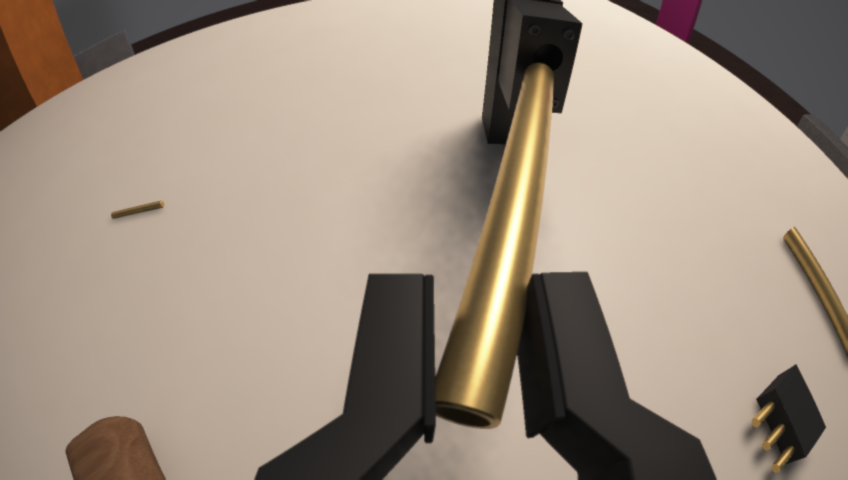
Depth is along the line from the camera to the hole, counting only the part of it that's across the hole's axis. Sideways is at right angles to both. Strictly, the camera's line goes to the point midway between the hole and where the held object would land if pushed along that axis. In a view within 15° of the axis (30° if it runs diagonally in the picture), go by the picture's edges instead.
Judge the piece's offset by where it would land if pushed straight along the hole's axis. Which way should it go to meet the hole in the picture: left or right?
Right
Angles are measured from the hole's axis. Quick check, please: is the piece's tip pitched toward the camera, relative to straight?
No
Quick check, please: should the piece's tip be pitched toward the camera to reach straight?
Yes
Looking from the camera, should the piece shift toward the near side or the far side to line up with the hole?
Near side
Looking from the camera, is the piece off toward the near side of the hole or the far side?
Far side
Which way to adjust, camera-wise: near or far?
Near.
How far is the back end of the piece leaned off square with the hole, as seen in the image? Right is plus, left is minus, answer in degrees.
-13°
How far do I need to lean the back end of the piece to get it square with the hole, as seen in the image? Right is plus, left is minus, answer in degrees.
13°
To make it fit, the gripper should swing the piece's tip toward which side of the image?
Left
